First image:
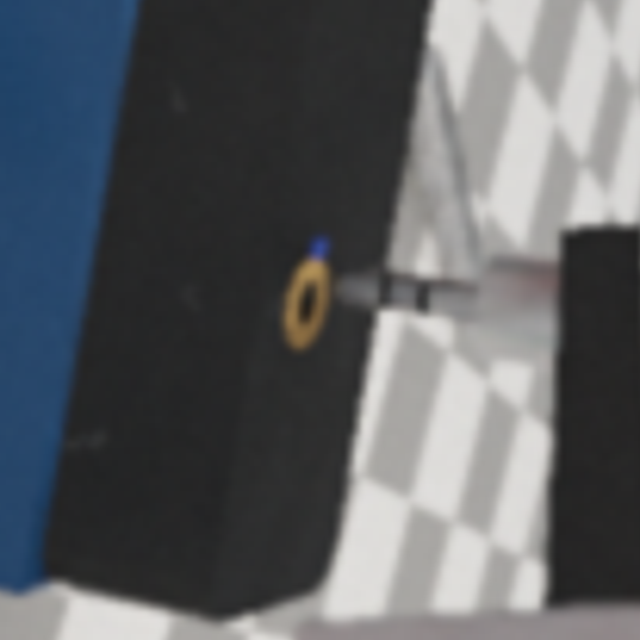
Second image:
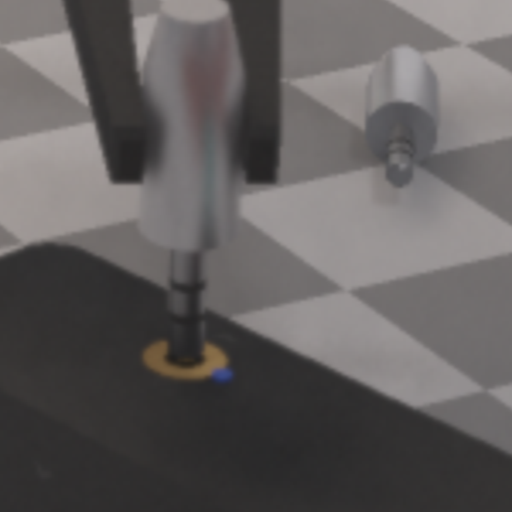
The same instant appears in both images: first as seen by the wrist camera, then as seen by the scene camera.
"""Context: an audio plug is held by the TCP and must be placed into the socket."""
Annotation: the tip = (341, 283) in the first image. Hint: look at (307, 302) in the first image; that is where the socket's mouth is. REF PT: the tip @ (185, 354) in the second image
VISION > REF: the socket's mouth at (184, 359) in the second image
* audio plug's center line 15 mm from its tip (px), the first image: (502, 306)
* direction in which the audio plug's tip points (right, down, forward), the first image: [-0.97, -0.13, 0.21]
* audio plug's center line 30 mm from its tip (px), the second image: (193, 76)
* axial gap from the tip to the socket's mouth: 2.0 mm
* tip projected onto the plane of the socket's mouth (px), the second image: (185, 373)
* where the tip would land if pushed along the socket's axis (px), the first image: (320, 279)

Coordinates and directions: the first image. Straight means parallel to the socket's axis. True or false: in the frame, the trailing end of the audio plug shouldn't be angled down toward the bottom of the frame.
False

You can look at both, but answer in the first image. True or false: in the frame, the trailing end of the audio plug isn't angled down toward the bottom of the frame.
True

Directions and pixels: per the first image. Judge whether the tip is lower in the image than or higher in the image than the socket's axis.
higher

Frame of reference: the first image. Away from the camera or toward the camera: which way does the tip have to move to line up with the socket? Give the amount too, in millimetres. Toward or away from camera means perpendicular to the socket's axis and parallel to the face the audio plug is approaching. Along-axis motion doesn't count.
toward, 2.0 mm

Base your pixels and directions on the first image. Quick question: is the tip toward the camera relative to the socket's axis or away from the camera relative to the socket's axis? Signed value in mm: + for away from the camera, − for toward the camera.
+2.0
